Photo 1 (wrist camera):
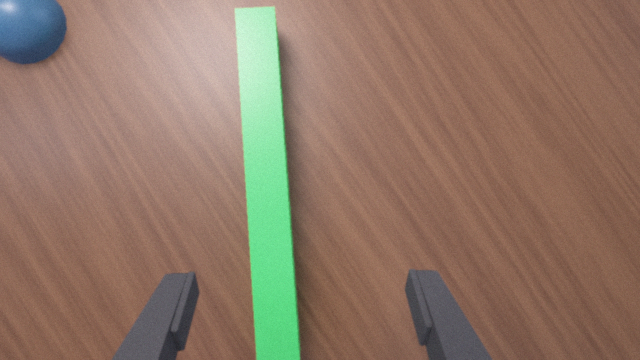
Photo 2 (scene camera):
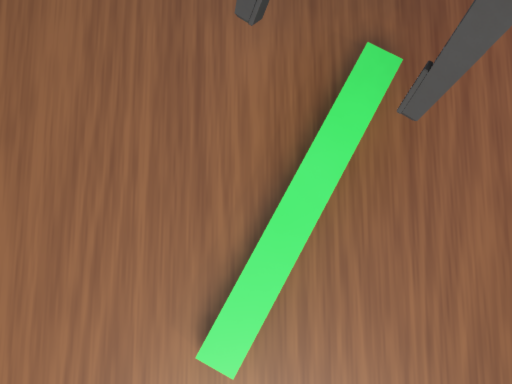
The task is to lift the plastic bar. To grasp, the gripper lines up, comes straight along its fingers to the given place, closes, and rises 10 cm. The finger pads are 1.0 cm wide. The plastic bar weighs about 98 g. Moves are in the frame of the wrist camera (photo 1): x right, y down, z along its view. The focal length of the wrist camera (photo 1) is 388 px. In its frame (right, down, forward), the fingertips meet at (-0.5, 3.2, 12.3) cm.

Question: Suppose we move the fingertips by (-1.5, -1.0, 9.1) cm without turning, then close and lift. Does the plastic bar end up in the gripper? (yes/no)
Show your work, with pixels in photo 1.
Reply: Open fingertips: (222, 220) and (342, 219)
Their height above the table: 1.4 cm
Way in: clear.
The fingers overlap it by 2.2 cm from their tips.
Width at the pads: 2.2 cm
Once gripped, the pads press on it head-on.
Weight: about 98 g
Center of mass: (268, 183)
The pads can hold that.
Answer: yes

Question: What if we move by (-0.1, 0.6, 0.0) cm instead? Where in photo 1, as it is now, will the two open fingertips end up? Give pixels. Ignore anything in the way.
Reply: (193, 300) and (401, 296)

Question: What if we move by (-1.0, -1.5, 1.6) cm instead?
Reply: (184, 226) and (369, 225)

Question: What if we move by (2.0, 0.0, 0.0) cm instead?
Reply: (260, 281) and (468, 278)

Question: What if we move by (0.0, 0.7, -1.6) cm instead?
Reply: (178, 324) and (419, 320)

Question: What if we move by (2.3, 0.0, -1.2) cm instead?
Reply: (265, 292) and (494, 289)

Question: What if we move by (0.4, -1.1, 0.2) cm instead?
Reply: (212, 246) and (417, 244)

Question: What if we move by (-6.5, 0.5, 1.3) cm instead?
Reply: (22, 287) and (214, 284)
